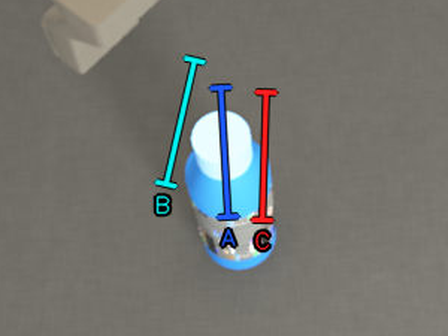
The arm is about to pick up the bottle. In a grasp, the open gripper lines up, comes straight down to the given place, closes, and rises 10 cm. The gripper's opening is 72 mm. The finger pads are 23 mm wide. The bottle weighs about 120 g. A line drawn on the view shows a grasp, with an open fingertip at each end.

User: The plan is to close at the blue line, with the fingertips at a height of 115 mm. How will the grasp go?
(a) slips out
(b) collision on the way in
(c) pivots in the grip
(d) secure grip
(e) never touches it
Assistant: d
